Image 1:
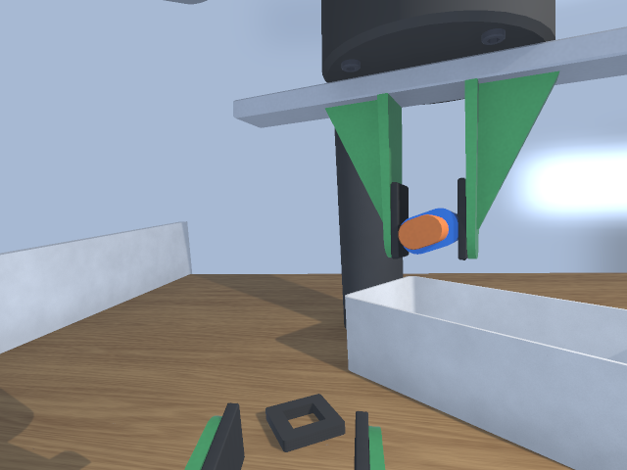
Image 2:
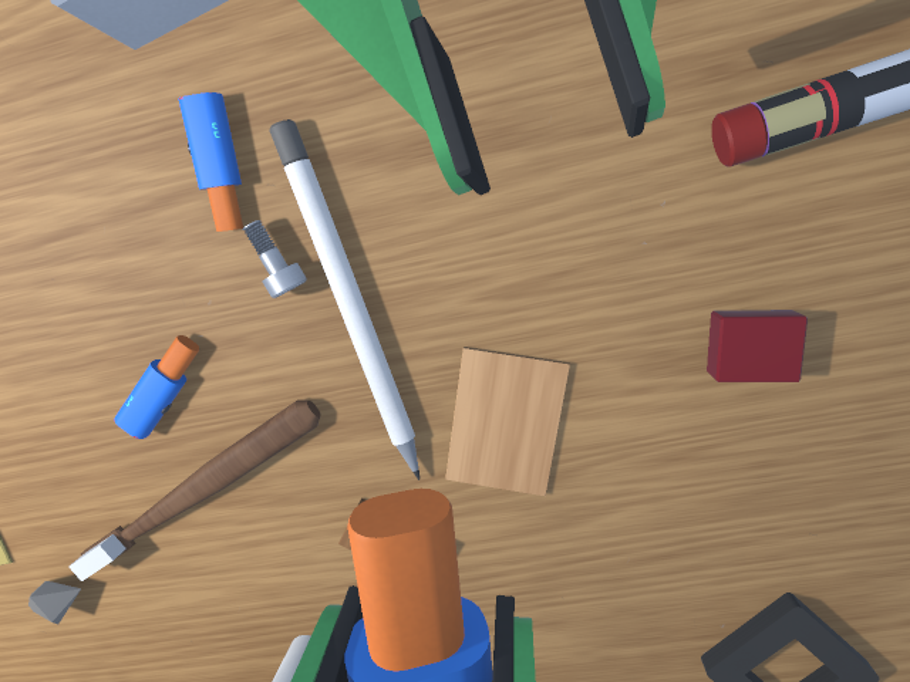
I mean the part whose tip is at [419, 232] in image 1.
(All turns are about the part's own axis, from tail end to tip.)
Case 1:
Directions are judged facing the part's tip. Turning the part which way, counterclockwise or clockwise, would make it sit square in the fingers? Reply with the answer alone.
clockwise
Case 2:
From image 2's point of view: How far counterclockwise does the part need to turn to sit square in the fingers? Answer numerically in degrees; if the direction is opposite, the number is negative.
-18
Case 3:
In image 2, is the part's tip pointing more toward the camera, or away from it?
toward
